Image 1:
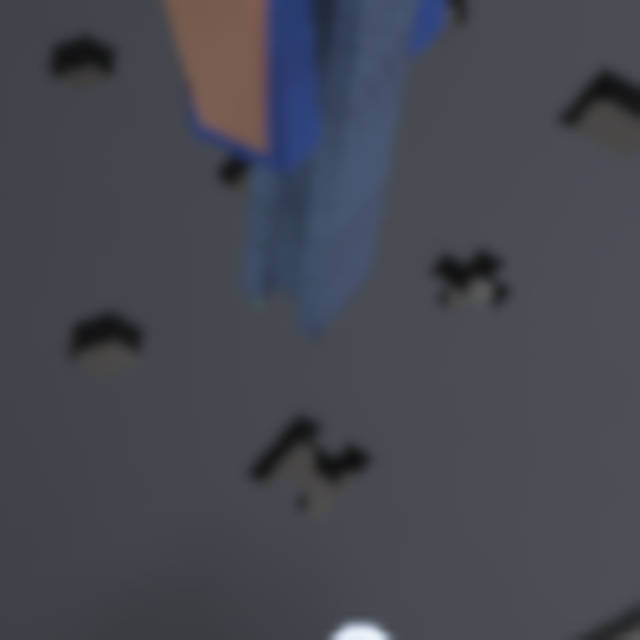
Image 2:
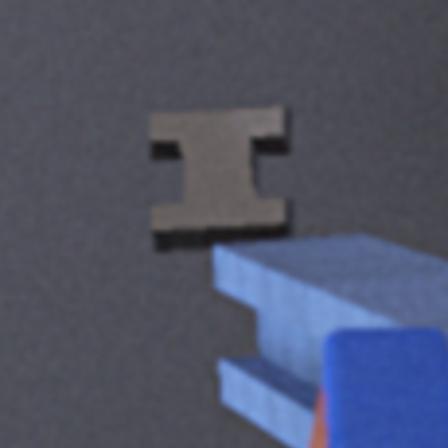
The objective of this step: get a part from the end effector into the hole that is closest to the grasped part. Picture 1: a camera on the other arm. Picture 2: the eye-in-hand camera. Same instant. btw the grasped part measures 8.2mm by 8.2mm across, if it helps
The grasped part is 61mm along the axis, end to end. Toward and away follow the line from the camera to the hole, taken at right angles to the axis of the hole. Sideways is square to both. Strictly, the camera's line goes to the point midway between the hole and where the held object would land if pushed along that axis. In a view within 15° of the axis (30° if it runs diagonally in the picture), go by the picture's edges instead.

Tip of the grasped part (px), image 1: (304, 285)
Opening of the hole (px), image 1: (309, 465)
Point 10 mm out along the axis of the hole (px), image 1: (308, 406)
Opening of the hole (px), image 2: (222, 180)
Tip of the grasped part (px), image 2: (290, 315)
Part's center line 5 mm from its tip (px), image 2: (314, 326)
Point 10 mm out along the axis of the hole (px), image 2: (238, 222)
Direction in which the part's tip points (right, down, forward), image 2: [-0.23, 0.04, 0.97]
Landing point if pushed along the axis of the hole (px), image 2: (234, 174)
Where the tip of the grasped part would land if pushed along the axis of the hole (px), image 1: (307, 472)
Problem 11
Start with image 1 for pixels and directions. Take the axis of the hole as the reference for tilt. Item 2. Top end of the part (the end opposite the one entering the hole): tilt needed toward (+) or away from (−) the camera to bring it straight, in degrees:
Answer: -12.2°
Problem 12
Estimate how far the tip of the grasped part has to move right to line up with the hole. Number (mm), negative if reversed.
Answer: 0.2
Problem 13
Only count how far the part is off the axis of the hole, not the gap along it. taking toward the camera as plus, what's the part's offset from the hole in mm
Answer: +0.8 mm
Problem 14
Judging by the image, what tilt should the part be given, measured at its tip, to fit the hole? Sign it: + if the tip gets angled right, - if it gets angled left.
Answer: 3.5°
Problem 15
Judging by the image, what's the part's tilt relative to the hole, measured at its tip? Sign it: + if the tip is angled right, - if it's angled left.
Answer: -3.5°
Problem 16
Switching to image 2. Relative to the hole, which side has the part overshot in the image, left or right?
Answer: Right
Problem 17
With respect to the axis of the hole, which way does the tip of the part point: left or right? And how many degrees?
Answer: Left, 10.5 degrees
